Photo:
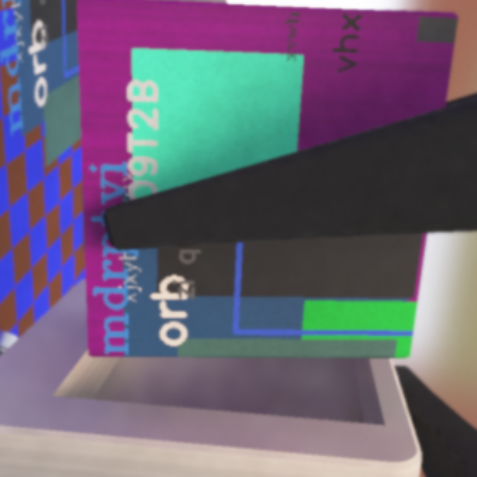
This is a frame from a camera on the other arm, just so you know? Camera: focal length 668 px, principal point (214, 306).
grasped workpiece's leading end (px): (236, 305)
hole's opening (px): (230, 346)
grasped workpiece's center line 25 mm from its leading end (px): (241, 191)
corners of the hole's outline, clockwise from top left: (130, 294), (357, 310), (385, 425), (52, 395)
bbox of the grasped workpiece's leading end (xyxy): [92, 267, 405, 358]
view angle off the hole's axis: 67 deg
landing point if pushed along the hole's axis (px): (234, 350)
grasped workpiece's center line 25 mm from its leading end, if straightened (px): (241, 191)
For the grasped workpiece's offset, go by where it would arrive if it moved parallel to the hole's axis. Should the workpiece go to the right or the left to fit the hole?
It should go to the left.
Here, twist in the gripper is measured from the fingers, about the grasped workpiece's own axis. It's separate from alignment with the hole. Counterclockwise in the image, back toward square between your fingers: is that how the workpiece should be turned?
No
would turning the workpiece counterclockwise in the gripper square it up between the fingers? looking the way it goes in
no
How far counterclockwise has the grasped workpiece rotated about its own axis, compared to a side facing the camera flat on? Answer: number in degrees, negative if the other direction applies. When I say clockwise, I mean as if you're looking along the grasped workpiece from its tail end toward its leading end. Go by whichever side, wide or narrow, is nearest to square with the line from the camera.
6
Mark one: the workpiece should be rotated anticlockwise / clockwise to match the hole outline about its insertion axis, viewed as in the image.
clockwise
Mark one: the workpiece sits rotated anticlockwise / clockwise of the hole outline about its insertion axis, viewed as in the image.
anticlockwise
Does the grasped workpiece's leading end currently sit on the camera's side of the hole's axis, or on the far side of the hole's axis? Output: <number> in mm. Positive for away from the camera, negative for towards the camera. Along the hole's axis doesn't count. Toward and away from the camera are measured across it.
-2.6
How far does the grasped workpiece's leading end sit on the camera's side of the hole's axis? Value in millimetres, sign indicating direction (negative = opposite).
2.6
